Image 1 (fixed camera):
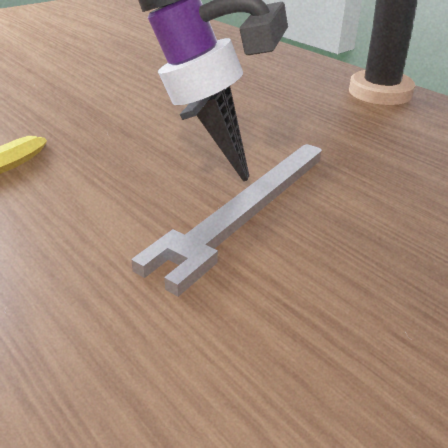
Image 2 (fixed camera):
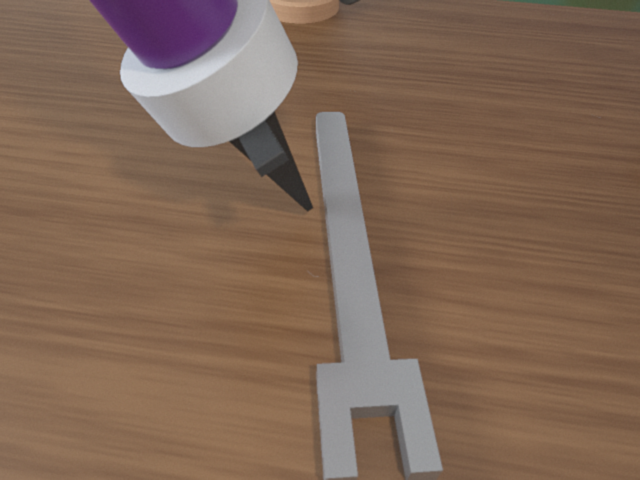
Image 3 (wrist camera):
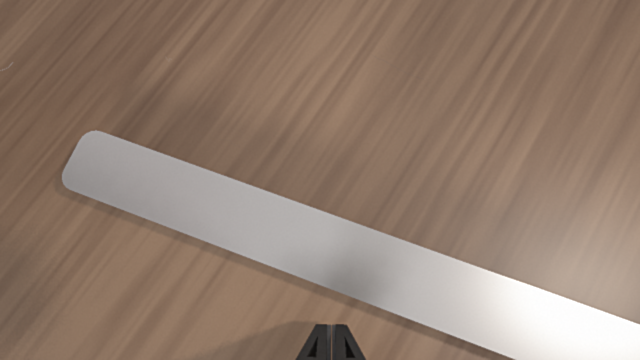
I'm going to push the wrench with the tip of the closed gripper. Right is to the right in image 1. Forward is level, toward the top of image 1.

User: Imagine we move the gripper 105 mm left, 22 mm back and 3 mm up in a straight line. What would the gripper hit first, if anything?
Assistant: Nothing
